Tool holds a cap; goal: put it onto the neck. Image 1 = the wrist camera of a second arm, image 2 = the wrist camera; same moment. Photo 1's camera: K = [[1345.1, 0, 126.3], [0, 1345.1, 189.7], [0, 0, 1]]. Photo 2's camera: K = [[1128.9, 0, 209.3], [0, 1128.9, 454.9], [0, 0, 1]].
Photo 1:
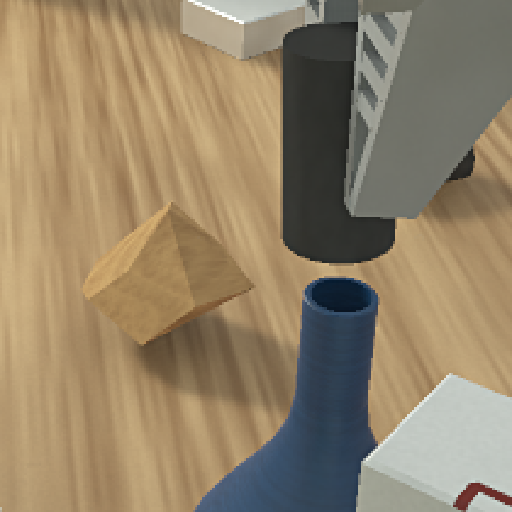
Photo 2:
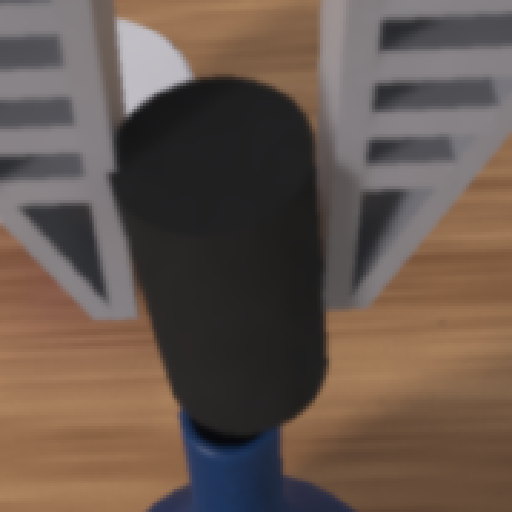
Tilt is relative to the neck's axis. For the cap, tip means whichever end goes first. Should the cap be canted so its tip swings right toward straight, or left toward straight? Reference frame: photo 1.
Left
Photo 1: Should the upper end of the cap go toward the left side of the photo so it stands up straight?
No
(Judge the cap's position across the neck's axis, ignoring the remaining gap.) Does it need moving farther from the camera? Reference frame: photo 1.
Yes.
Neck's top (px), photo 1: x=341, y=295
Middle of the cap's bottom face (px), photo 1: x=338, y=238
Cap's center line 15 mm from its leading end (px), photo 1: x=340, y=135
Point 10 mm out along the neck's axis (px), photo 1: x=347, y=233
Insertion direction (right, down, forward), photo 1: [-0.01, 0.88, 0.48]
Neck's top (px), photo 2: x=230, y=412
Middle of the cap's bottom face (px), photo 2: x=247, y=365
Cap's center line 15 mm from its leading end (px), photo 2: x=229, y=264
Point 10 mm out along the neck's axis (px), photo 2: x=224, y=353
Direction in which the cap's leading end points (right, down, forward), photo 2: [0.12, 0.47, 0.87]
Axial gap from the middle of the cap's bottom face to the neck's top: 10.5 mm
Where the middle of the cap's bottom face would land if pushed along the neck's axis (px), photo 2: x=251, y=426
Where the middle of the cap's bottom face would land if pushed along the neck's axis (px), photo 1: x=331, y=304
